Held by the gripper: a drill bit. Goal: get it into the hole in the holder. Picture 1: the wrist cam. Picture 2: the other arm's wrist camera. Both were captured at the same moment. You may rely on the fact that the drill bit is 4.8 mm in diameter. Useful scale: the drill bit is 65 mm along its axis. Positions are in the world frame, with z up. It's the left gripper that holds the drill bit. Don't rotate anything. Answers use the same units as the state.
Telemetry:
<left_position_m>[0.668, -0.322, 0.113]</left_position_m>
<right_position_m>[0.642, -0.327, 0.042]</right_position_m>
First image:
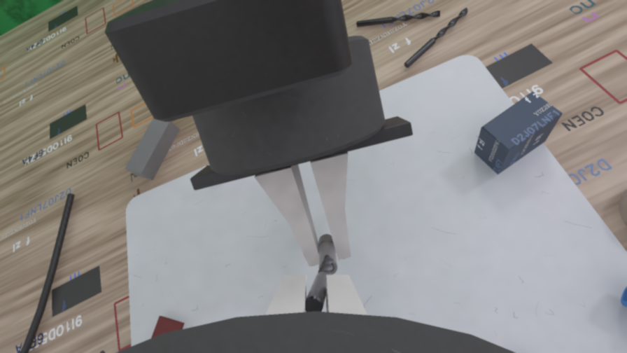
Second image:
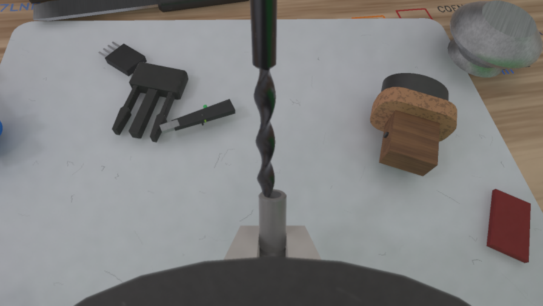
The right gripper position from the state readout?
[0.642, -0.327, 0.042]
